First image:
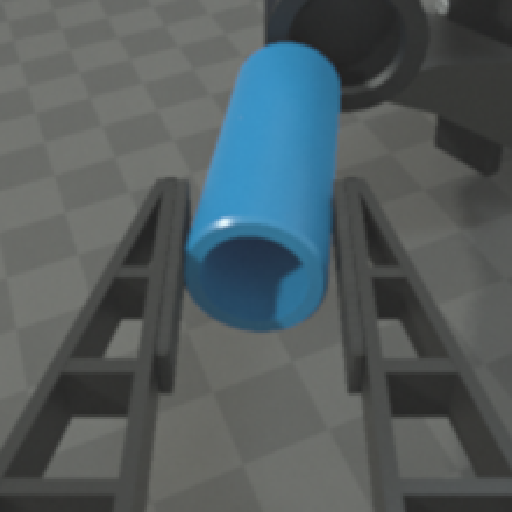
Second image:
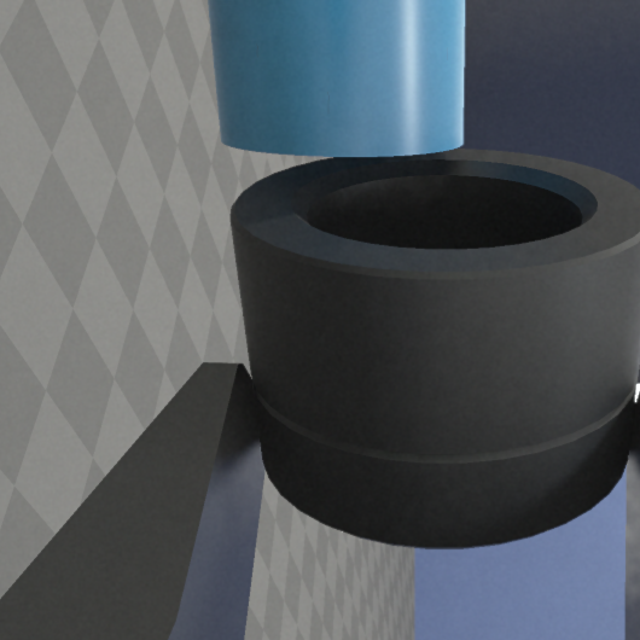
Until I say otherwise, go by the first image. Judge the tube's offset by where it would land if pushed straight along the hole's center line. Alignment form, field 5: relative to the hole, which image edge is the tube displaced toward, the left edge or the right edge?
Left edge
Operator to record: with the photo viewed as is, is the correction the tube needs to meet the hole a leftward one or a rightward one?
Rightward
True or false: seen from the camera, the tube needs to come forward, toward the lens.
True
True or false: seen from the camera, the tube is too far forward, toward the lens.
False
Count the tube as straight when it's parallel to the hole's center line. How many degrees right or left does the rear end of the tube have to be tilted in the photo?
6° right.
